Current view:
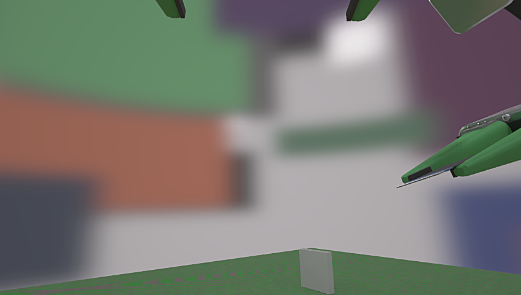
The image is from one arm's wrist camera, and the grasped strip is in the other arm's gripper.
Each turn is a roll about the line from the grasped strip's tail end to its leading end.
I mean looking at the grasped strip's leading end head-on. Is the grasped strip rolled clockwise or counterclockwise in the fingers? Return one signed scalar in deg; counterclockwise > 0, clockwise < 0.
8
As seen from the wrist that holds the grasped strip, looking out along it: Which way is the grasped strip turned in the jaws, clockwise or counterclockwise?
clockwise
